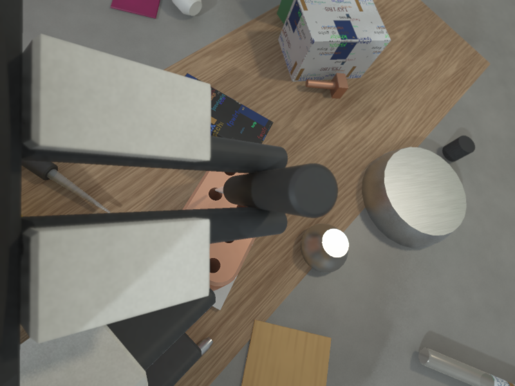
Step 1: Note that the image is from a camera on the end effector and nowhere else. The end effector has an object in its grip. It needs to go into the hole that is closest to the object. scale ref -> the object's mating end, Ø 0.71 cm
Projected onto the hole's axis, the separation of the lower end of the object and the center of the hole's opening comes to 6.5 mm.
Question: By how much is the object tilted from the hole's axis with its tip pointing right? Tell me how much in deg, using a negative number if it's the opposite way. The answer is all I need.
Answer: -10.2

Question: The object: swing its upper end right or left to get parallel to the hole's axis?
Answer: Left

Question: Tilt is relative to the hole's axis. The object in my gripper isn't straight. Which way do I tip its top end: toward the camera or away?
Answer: Away from the camera.

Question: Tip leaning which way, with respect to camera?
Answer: Away from the camera.
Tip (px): (216,189)
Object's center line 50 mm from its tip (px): (238,190)
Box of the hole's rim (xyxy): [208, 187, 222, 200]
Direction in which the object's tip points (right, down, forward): [-0.31, 0.00, 0.95]
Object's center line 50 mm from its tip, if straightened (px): (230,151)
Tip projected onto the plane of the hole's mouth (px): (214,193)
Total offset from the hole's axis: 0 mm
